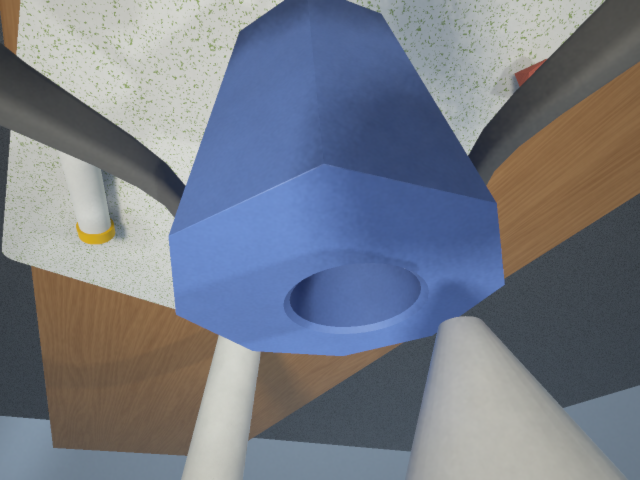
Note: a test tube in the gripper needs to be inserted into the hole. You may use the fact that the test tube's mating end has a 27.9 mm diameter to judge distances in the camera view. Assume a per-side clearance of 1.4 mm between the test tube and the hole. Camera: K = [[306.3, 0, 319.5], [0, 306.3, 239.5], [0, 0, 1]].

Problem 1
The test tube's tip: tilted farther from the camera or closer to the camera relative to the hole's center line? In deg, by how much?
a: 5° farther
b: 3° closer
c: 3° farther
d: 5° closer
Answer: c
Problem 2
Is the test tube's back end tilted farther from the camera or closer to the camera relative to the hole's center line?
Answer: closer
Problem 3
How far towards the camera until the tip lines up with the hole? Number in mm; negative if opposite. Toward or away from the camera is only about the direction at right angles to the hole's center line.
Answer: -12
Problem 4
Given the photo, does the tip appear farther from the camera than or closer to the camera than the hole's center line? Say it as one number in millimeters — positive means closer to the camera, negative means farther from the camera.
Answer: 12
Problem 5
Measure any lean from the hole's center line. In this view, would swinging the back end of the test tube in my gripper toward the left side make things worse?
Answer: Yes
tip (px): (460, 326)
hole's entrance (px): (355, 304)
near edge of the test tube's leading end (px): (461, 316)
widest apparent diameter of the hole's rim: 133 px
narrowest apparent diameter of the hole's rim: 63 px
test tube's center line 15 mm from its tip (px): (490, 432)
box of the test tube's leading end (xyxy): [438, 316, 483, 335]
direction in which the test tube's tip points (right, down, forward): [0.03, -0.75, 0.66]
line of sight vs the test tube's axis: 66°
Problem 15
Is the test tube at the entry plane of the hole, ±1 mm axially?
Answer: no
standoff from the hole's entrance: 13 mm
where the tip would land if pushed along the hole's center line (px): (436, 259)
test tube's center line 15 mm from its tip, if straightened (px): (499, 432)
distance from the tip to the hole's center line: 22 mm
